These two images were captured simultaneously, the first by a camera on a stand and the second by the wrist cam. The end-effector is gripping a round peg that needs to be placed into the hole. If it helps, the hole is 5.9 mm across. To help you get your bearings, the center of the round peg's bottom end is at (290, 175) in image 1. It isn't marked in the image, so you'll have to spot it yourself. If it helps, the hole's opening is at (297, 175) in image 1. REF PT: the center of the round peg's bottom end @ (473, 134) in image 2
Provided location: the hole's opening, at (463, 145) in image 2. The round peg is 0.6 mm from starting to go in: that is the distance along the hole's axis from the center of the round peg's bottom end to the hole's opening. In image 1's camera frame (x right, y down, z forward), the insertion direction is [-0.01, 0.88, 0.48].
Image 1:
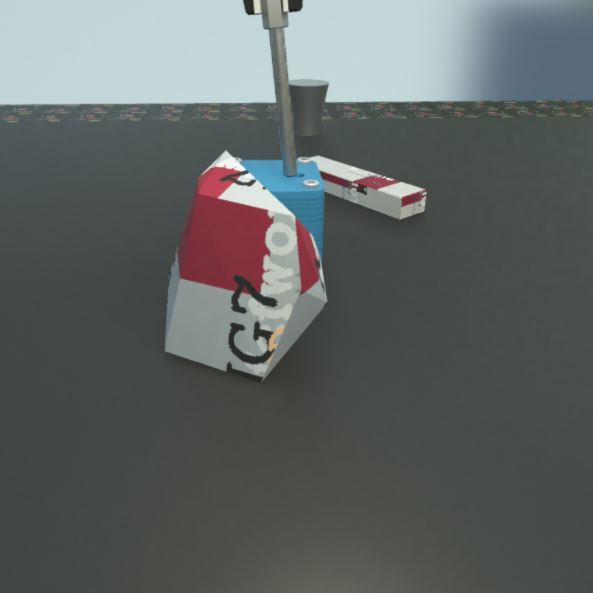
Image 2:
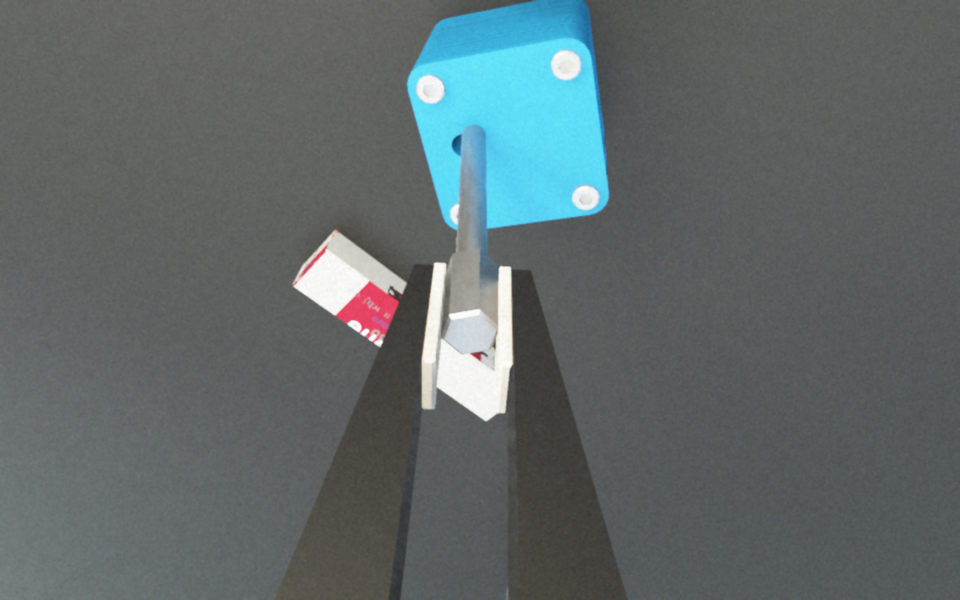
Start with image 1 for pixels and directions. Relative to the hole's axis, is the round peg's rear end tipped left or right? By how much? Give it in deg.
5.8 degrees left
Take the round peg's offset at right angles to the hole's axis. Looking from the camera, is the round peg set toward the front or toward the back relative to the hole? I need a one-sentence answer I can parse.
It is set toward the front.
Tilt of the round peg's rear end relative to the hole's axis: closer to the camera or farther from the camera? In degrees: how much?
1.1 degrees farther
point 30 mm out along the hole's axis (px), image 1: (298, 101)
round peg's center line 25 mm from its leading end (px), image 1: (284, 114)
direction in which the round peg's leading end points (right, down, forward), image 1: [0.09, 0.88, 0.46]
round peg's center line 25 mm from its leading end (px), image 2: (472, 184)
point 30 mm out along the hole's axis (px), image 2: (446, 207)
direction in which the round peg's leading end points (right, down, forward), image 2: [0.00, -0.60, 0.80]
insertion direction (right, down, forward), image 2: [0.11, -0.60, 0.80]
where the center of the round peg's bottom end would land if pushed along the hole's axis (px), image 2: (474, 133)
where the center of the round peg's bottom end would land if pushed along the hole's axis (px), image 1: (290, 177)
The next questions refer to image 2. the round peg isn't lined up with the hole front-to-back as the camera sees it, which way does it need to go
back, away from the camera
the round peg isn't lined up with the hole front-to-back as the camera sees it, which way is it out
forward, toward the camera
